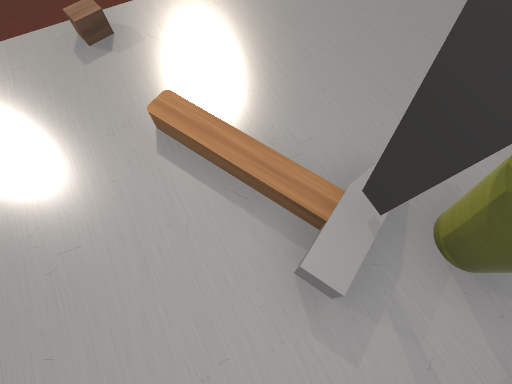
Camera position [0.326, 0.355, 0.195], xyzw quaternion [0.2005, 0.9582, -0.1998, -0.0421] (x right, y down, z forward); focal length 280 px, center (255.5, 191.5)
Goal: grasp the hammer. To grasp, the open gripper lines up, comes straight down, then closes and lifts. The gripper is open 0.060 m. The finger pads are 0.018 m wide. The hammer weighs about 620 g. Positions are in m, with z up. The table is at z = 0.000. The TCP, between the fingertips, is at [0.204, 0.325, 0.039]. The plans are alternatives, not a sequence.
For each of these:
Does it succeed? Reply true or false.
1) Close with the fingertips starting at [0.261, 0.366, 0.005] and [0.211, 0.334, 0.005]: false
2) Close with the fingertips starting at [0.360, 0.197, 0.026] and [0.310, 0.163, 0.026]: false
